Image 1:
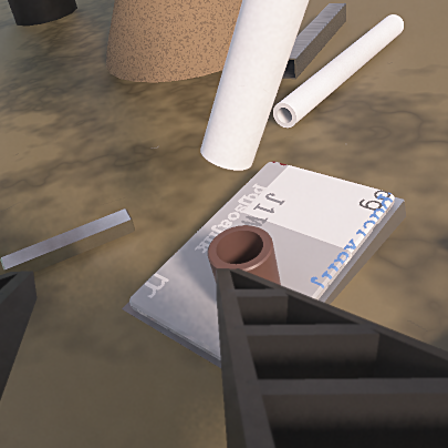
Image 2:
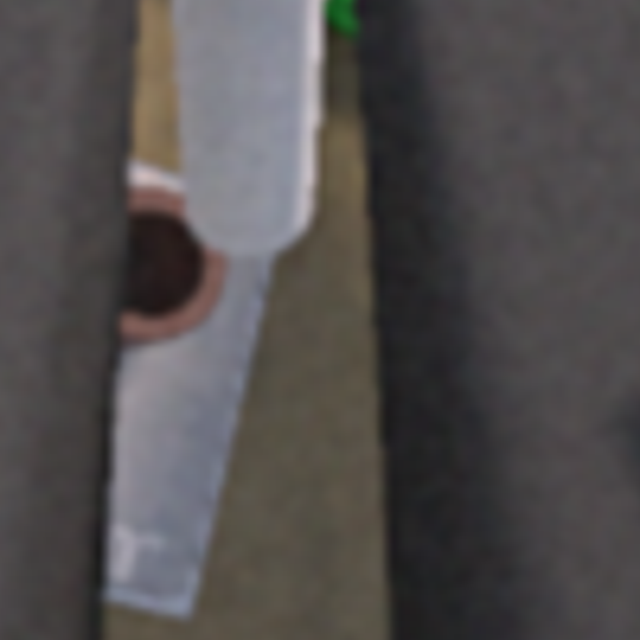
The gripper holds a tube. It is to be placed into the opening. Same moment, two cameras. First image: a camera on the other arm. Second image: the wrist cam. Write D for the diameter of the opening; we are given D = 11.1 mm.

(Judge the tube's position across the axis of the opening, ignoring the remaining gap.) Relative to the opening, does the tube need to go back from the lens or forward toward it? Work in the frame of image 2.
Forward toward the lens, 1.0 mm.

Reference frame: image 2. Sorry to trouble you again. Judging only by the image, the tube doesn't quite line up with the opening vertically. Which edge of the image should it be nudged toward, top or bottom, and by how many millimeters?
Bottom, 2.1 mm

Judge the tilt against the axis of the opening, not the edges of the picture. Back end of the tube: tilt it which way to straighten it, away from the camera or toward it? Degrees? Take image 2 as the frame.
Away from the camera, 10°

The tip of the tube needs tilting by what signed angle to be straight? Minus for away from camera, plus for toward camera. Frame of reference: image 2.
+10°
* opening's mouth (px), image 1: [239, 246]
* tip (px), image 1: [226, 156]
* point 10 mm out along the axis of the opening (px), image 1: [231, 214]
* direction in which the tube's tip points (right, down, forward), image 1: [-0.23, 0.79, 0.56]
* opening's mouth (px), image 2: [152, 263]
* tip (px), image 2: [247, 201]
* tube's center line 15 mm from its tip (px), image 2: [247, 107]
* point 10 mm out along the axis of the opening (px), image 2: [185, 250]
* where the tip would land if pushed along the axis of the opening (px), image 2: [154, 239]
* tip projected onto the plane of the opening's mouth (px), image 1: [248, 248]
